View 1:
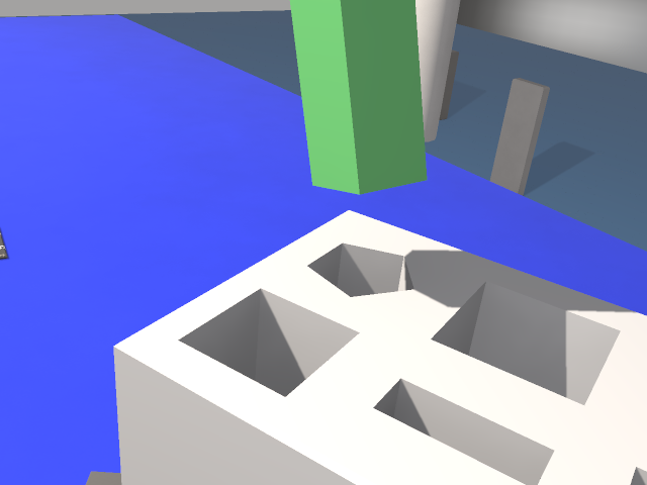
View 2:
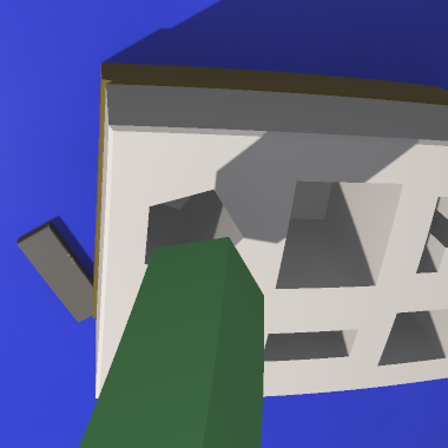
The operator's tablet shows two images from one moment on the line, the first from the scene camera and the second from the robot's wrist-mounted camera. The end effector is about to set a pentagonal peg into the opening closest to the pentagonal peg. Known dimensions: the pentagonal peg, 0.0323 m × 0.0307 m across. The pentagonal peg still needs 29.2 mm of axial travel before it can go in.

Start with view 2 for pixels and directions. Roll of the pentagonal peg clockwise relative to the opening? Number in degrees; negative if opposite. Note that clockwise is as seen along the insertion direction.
-1
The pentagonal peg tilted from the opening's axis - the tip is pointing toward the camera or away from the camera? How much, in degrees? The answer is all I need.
6 degrees away
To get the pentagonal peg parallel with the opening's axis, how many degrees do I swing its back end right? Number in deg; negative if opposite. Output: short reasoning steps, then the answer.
Tip at (201, 287)
50 mm back along its center line: (175, 421)
If it were straight, that would be at (239, 426)
The difference has a component of 60.3 px left
At about 5.2 px/mm, that's 60.3 / 5.2 = 11.6 mm
Its back end leans asin(11.6 / 50) = 13° that way, so its tip points right
So: 13
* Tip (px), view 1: (372, 177)
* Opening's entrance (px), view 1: (363, 269)
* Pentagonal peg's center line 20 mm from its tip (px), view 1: (365, 107)
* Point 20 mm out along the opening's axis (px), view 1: (372, 209)
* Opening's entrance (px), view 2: (190, 236)
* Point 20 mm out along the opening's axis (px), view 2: (201, 270)
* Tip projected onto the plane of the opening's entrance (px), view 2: (186, 236)
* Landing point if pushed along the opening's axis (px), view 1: (359, 267)
